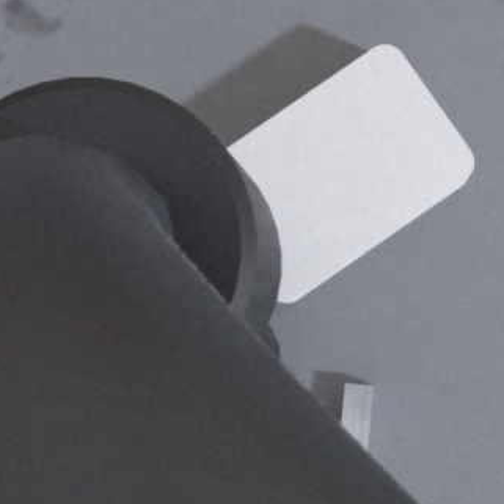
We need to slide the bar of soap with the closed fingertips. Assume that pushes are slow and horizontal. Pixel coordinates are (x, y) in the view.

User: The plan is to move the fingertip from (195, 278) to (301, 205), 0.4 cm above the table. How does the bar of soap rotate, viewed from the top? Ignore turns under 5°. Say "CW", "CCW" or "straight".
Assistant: straight

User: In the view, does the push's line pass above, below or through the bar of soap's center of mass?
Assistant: Through it

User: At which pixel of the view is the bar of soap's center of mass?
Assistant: (335, 176)

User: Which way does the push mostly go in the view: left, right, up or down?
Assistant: right
